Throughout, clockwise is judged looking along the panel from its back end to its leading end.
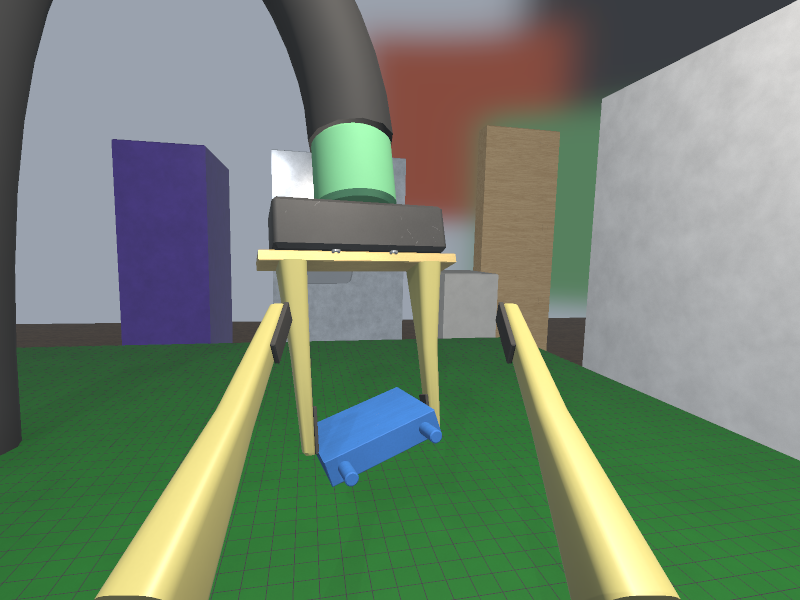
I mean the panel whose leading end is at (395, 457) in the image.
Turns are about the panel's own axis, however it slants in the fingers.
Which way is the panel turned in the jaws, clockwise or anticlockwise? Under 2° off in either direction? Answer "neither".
Clockwise
